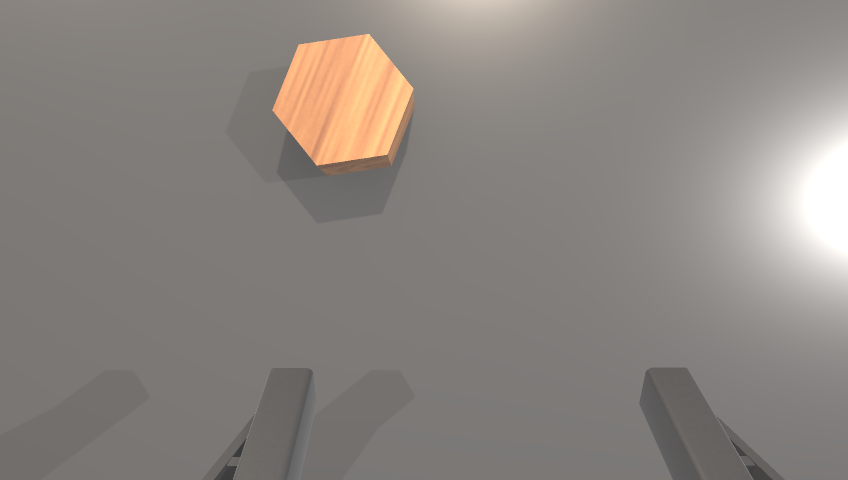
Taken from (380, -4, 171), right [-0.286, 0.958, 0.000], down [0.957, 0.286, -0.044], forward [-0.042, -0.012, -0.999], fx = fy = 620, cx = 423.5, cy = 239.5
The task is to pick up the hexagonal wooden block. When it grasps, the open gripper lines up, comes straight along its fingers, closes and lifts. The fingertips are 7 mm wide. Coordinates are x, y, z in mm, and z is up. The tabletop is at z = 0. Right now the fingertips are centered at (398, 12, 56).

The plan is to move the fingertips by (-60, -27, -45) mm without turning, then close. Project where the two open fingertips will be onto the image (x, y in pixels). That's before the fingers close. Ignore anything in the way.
(315, 100) and (544, 100)

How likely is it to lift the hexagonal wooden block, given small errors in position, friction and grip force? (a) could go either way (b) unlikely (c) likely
b

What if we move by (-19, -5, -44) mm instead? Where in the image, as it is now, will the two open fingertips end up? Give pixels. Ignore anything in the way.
(349, 278) and (582, 277)

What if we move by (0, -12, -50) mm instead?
(304, 337) and (531, 337)
